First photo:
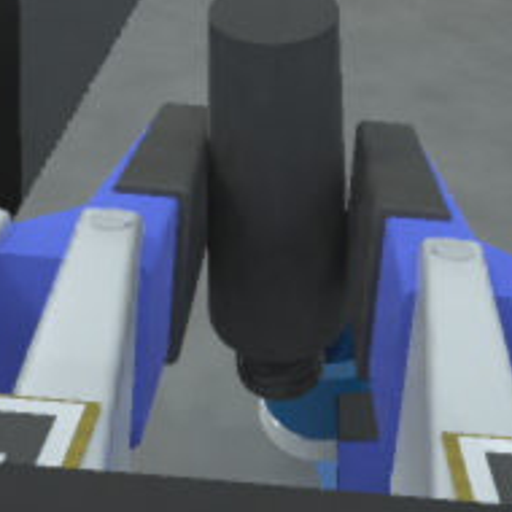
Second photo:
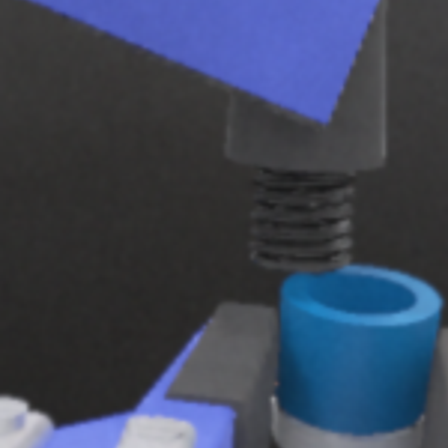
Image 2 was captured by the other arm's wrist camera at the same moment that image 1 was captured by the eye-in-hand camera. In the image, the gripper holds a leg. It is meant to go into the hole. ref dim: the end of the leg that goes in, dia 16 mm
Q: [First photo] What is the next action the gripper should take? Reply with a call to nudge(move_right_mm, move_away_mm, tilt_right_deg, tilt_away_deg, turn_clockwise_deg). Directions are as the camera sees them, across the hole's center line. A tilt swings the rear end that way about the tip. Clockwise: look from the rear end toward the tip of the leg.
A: nudge(7.8, 10.9, 5, 3, 0)
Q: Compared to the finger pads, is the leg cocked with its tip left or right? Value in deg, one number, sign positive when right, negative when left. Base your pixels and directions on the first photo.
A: 5
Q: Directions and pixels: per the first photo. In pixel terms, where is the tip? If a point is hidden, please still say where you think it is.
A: [280, 365]
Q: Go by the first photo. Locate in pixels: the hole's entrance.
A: [328, 328]
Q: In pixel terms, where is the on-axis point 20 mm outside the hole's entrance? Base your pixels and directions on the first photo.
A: [339, 248]
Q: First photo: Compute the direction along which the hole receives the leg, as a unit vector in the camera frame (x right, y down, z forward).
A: [-0.08, 0.86, 0.49]
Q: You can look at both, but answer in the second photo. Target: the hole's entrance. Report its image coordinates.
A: [361, 293]
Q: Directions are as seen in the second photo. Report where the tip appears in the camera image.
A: [300, 260]
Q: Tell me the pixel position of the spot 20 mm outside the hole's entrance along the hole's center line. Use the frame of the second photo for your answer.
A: [375, 160]
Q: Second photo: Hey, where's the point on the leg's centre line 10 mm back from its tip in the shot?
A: [303, 197]
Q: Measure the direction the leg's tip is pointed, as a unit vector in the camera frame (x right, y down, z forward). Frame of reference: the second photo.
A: [-0.06, 0.97, 0.25]
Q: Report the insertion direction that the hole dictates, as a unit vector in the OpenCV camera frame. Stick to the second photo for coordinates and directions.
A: [-0.09, 0.94, 0.34]
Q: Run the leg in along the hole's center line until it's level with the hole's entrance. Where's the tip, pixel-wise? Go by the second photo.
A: [299, 266]
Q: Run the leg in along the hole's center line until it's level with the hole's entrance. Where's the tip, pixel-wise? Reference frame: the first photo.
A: [280, 368]
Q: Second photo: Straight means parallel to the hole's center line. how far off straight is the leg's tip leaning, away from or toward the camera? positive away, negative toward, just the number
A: -5°
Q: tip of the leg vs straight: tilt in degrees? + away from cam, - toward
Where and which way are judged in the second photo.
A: -5°
